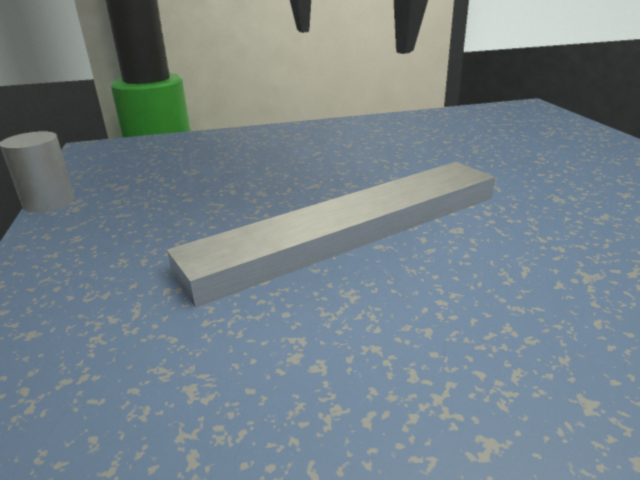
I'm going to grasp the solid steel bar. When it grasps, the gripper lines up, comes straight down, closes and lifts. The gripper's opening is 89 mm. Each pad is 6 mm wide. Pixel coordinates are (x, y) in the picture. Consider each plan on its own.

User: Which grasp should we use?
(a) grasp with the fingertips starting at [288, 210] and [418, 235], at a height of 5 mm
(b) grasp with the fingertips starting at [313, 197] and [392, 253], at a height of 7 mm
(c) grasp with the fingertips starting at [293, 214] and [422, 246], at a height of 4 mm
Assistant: (b)
